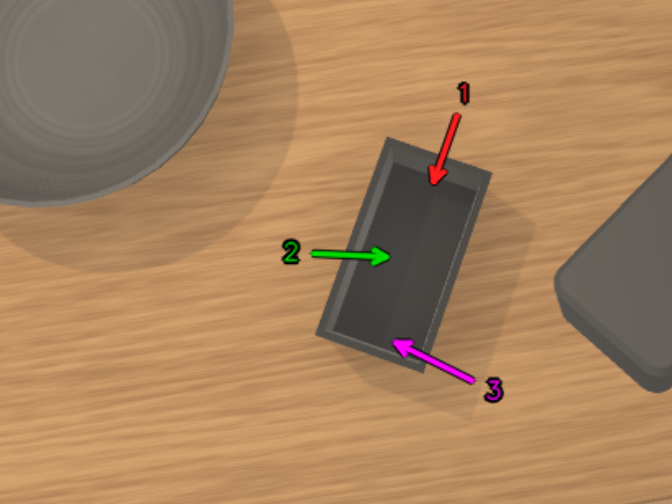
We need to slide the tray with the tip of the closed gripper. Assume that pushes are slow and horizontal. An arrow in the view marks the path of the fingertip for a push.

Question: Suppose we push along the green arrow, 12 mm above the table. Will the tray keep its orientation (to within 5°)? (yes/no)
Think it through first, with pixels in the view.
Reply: The push goes from (313, 253) to (386, 256).
In the view, it goes mostly right.
The center of mass is at (405, 257).
The push's line passes through the center of mass.
Pushing right, through the center of mass, slides it with almost no turn.
Answer: yes
